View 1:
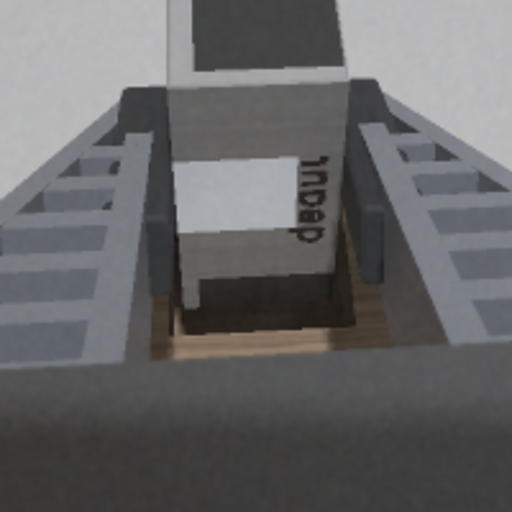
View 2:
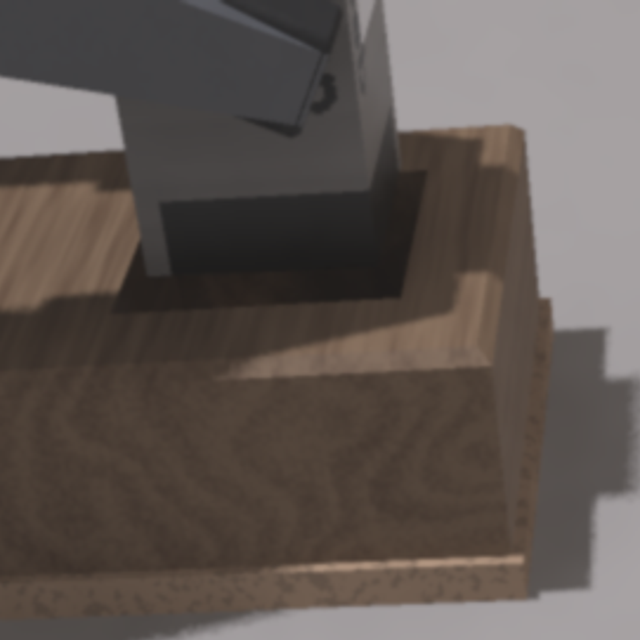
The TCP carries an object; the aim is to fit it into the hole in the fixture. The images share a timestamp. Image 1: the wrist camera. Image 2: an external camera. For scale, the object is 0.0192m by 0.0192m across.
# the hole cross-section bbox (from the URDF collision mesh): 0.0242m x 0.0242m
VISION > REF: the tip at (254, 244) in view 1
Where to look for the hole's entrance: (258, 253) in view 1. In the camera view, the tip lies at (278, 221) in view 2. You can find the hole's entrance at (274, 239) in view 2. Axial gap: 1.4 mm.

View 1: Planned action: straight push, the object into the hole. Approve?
Yes. It's lined up and straight, so slide it straight in.
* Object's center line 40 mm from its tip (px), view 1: (254, 36)
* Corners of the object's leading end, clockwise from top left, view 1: (182, 191), (319, 185), (331, 302), (184, 309)
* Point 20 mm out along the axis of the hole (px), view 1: (259, 161)
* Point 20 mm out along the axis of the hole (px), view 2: (239, 12)
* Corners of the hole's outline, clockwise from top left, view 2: (160, 186), (427, 169), (401, 298), (109, 314)
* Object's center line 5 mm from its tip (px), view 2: (270, 167)
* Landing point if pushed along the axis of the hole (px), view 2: (280, 236)
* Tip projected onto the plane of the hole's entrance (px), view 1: (254, 250)
